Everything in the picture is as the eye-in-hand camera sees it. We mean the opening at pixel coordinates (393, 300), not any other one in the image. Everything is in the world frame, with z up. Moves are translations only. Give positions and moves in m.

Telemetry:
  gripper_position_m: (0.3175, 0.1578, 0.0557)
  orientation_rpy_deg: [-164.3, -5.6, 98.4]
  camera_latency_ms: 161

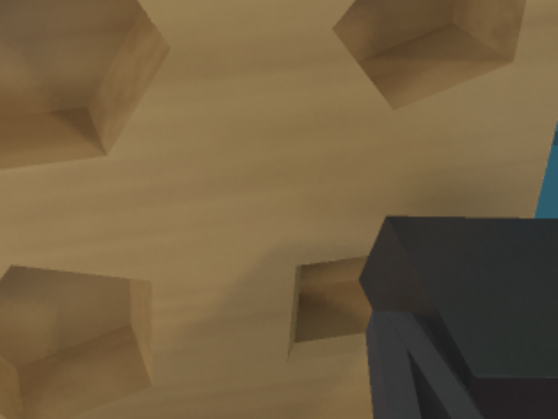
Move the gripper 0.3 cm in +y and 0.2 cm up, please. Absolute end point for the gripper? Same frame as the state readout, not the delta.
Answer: (0.3175, 0.1608, 0.0577)
